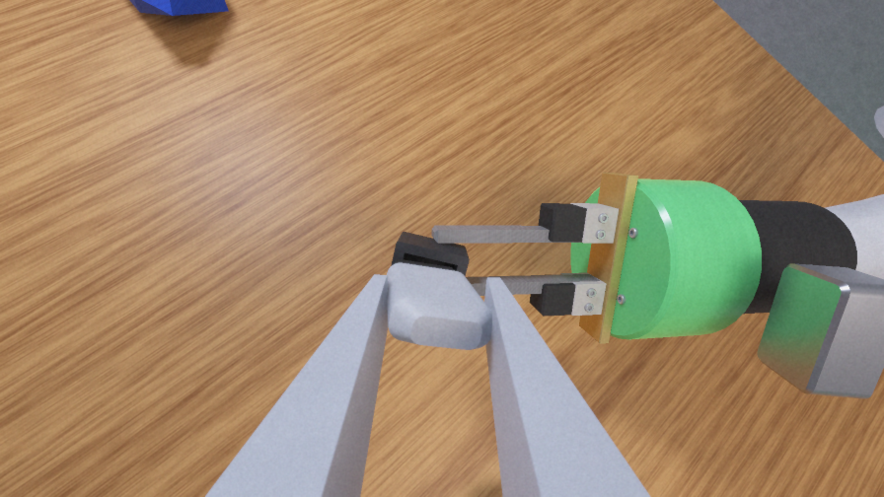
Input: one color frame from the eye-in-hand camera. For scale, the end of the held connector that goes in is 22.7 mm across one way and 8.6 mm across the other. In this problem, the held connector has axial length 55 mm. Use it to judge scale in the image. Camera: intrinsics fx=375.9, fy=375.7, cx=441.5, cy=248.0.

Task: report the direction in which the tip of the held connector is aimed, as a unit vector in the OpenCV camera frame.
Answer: [-0.17, -0.23, 0.96]
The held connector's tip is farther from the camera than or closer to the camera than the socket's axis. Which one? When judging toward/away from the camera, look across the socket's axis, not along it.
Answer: Closer
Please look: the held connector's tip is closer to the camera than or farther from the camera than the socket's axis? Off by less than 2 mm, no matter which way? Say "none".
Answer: none
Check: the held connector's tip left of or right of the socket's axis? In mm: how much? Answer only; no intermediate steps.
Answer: 2.5 mm left
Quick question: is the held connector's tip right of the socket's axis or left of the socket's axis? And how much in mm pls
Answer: 2.5 mm left
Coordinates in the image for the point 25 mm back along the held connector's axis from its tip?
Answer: (431, 294)
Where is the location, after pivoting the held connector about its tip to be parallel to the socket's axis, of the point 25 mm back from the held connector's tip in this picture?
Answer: (418, 294)
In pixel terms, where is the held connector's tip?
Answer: (422, 273)
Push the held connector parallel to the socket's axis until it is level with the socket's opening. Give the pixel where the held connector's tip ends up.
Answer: (423, 266)
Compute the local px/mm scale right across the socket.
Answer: 2.3
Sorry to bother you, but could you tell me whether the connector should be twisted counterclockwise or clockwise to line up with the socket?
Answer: Clockwise
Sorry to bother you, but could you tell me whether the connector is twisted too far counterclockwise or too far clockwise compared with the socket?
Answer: Counterclockwise
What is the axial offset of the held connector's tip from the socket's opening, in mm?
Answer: 9.9
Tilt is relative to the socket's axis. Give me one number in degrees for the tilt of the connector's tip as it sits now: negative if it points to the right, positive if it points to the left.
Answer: +9°
